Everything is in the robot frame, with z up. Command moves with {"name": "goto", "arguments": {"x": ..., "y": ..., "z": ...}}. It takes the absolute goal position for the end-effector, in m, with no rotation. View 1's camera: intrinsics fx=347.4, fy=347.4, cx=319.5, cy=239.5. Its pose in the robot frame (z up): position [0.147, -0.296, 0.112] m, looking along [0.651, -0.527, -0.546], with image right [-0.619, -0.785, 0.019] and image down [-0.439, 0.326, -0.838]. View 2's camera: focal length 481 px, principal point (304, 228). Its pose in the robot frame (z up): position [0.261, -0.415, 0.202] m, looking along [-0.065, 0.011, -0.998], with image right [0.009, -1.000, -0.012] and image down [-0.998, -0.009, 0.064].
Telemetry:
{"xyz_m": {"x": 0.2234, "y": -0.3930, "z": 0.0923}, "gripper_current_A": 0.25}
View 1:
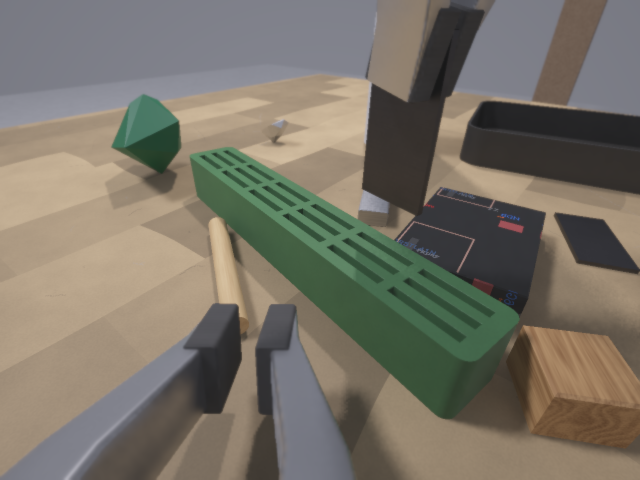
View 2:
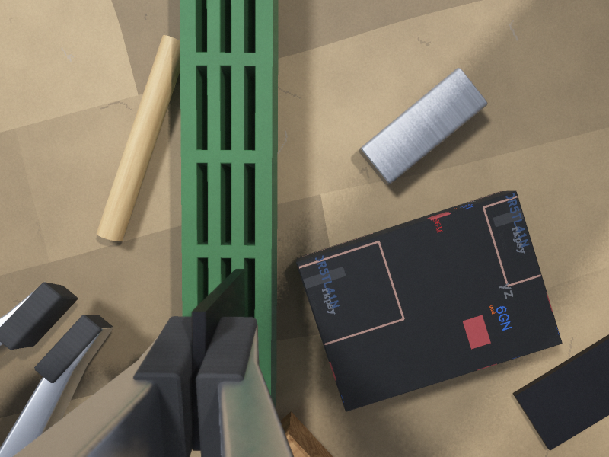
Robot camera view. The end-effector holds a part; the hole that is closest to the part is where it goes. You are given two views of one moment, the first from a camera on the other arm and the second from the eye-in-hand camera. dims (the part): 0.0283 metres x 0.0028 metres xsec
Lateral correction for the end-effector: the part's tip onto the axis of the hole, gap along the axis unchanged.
{"name": "goto", "arguments": {"x": 0.2234, "y": -0.3932, "z": 0.0923}}
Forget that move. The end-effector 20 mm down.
{"name": "goto", "arguments": {"x": 0.2234, "y": -0.3930, "z": 0.0723}}
